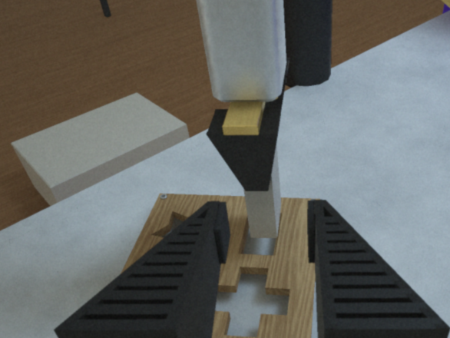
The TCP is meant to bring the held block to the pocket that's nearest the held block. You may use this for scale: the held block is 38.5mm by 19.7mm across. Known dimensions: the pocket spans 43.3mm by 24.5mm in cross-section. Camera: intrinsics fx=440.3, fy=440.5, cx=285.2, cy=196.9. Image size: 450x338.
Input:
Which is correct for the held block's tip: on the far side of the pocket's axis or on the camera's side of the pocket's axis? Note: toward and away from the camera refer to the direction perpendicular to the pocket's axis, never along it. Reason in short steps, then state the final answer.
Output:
Tip at [266, 220], pocket at [261, 232]
Gap along the axis ≈ 10.9 mm
Pushed straight in, it lands at [267, 230]
Its miss has a component of 1.5 px away from the camera
Scale that way ≈ 0.9 px/mm
Offset = 1.5 / 0.9 = 1.7 mm
Answer: Far side

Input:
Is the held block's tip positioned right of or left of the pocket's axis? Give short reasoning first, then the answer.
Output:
Tip at [266, 220], pocket at [261, 232]
Gap along the axis ≈ 10.9 mm
Pushed straight in, it lands at [267, 230]
Its miss has a component of 6.7 px right
Scale that way ≈ 1.27 px/mm
Offset = 6.7 / 1.27 = 5.3 mm
Answer: Right

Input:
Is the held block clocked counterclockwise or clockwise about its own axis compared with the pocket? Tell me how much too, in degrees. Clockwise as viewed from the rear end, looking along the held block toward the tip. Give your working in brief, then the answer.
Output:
Across its tip, its midline runs from [254, 220] to [279, 220]
Matched to the pocket, that would run from [254, 219] to [279, 220]
So it's rolled about 2° counterclockwise
Answer: Counterclockwise, 2 degrees
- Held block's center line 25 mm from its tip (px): [264, 195]
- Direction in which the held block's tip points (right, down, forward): [0.05, 0.75, 0.66]
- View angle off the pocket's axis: 45 degrees
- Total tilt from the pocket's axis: 0 degrees
